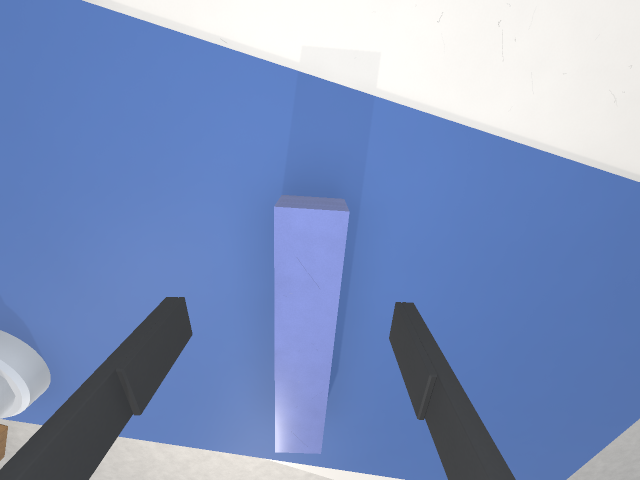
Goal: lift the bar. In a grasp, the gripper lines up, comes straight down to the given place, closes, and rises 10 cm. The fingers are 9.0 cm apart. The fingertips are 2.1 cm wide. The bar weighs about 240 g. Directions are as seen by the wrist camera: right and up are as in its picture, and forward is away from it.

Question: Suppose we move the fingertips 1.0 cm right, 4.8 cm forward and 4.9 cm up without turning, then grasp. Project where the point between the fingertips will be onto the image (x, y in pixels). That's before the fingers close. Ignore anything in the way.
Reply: (315, 217)

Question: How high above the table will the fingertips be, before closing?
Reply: 0.7 cm

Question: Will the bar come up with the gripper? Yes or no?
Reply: Yes
